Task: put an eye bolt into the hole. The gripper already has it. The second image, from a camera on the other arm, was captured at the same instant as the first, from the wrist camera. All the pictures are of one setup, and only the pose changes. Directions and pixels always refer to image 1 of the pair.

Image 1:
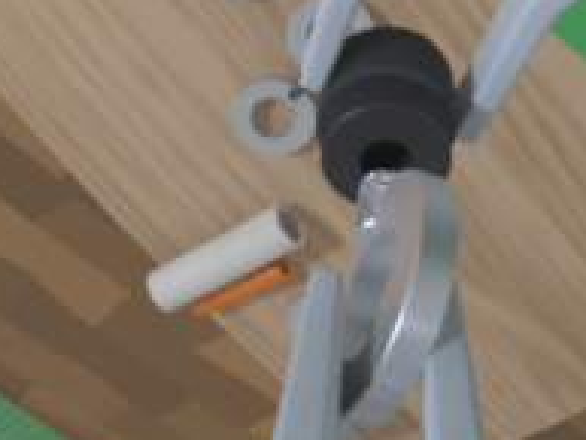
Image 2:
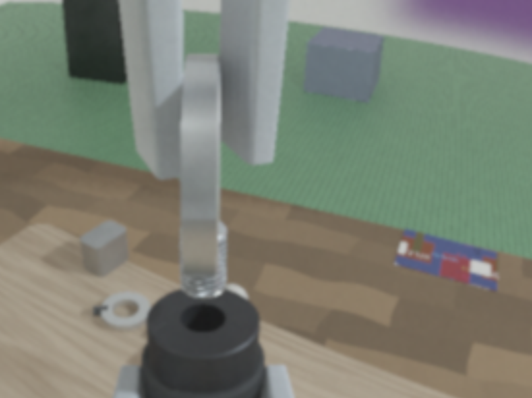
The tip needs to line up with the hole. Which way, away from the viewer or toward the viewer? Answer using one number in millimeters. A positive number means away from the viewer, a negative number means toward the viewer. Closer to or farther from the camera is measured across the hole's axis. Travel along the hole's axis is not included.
0.0

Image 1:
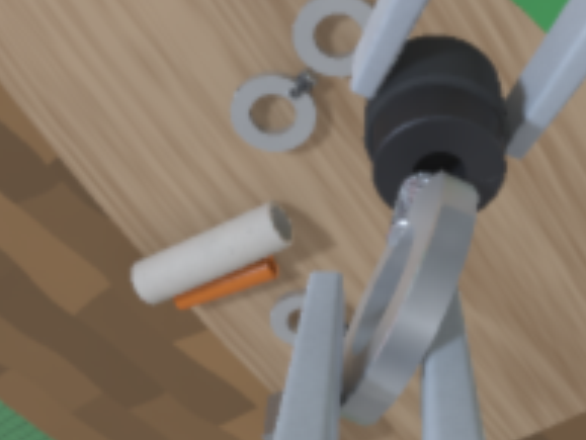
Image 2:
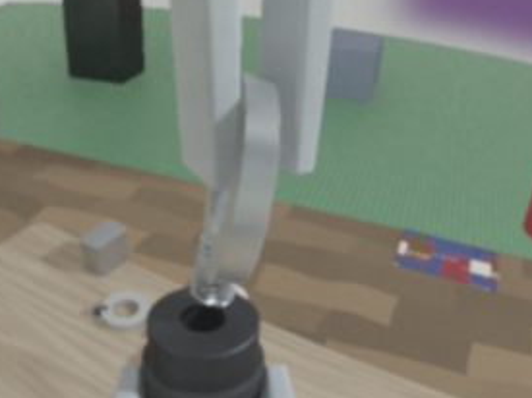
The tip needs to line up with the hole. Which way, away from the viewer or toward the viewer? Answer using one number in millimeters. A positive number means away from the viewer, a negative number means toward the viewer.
-0.5

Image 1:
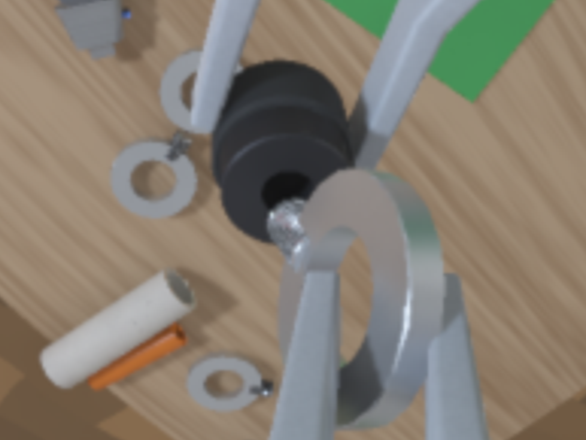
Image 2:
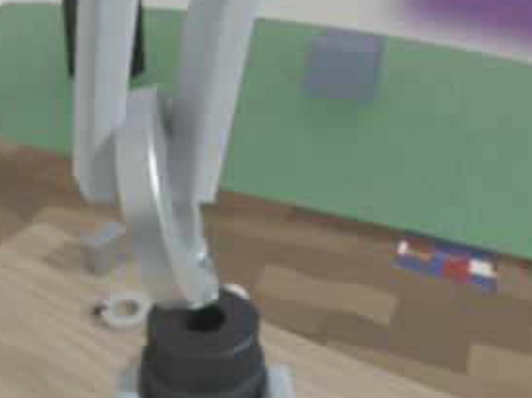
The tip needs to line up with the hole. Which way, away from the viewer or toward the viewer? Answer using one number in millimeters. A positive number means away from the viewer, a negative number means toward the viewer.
-2.5

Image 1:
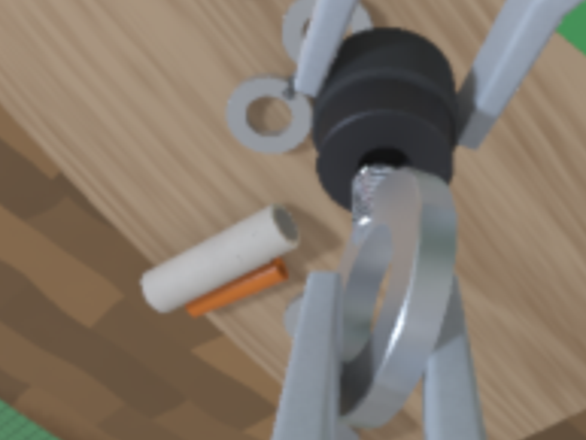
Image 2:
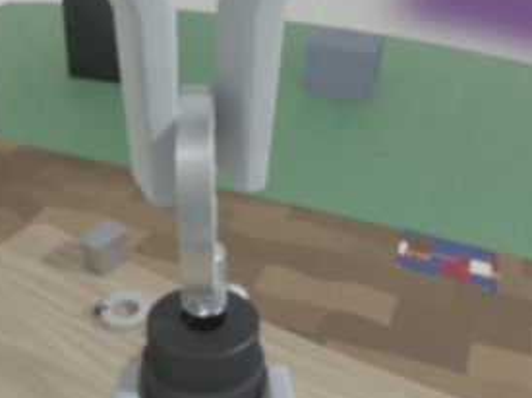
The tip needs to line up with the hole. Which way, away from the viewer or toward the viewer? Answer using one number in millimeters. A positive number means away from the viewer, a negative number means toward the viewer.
-1.6
